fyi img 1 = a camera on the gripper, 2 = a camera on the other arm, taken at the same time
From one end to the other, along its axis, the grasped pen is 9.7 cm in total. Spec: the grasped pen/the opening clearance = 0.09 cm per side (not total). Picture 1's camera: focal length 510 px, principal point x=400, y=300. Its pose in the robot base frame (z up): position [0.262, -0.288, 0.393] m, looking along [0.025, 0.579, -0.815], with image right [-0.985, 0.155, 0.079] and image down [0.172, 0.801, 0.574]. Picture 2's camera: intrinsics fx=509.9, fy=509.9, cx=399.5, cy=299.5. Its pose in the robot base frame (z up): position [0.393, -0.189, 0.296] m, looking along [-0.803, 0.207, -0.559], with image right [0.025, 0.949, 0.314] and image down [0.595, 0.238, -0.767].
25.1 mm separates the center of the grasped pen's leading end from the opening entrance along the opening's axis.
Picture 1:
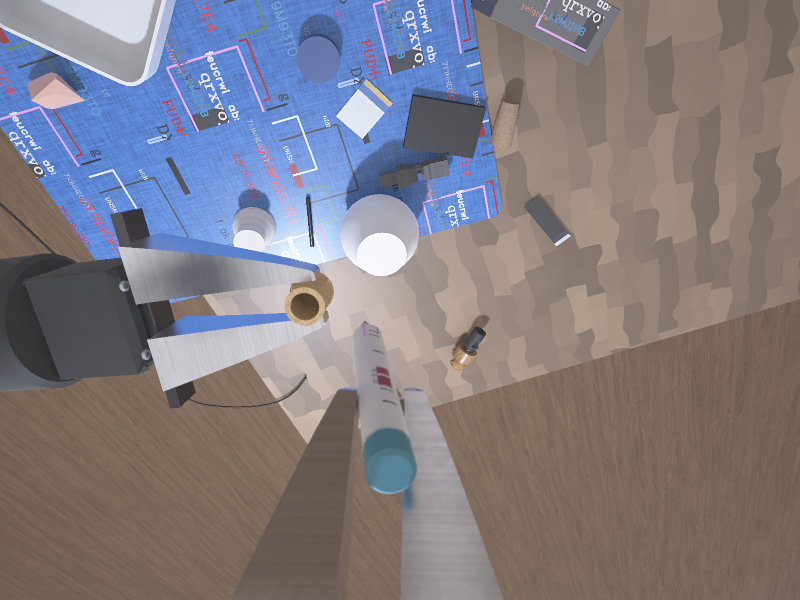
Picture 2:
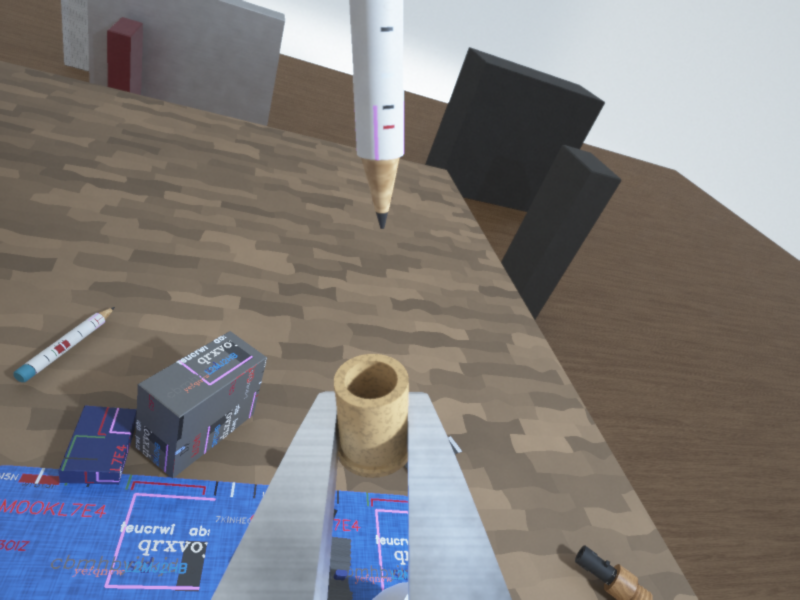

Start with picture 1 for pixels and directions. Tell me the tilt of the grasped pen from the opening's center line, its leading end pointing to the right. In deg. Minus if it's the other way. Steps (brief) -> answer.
Leading end at x=364, y=322
50 mm back along its center line: x=374, y=376
If it were straight, that would be at x=357, y=380
The difference has a component of 14.4 px to the right
At about 3.45 px/mm, that's 14.4 / 3.45 = 4.2 mm
Its rear end leans asin(4.2 / 50) = 5° that way, so its leading end points to the left
=> -5

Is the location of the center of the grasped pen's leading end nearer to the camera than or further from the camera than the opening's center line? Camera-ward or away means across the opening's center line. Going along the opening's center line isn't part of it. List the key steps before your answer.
Picture 1: leading end at x=364, y=322, opening at x=304, y=306
Picture 2: leading end at x=382, y=228, opening at x=371, y=379
Let g be the gap along the axis, d the offset away from picture 1's camera, and s the offset to the right in picture 1
s ≈ 24.8 mm
In picture 1 it looks -4.6 mm out along the axis: 0.34 g + 0.93 d - 0.16 s = -4.6
In picture 2 it looks 36.4 mm out along the axis: 0.7 g - 0.37 d + 0.6 s = 36.4
Solving: g = 25.5 mm, d = -10.0 mm
=> nearer

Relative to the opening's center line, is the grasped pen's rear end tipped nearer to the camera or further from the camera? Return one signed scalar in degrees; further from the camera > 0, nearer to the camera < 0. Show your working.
Leading end at x=364, y=322
50 mm back along its center line: x=374, y=376
If it were straight, that would be at x=357, y=380
The difference has a component of 7.9 px nearer to the camera
At about 3.19 px/mm, that's 7.9 / 3.19 = 2.5 mm
Its rear end leans asin(2.5 / 50) = 3° that way, so its leading end points further from the camera
=> -3

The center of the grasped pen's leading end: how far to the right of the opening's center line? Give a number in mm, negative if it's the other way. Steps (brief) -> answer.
Leading end at x=364, y=322, opening at x=304, y=306
Gap along the axis ≈ 25.1 mm
Pushed straight in, it lands at x=367, y=302
Its miss has a component of 58.3 px to the right
Scale that way ≈ 2.35 px/mm
Offset = 58.3 / 2.35 = 24.8 mm
=> 24.8

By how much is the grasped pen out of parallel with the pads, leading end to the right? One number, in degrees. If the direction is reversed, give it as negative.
-8
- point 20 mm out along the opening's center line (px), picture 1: x=296, y=322
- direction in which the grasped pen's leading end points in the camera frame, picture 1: [-0.12, -0.27, 0.96]
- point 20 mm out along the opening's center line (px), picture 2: x=367, y=311
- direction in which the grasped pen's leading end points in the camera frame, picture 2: [0.01, 0.86, 0.51]
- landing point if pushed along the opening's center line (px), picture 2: x=384, y=309
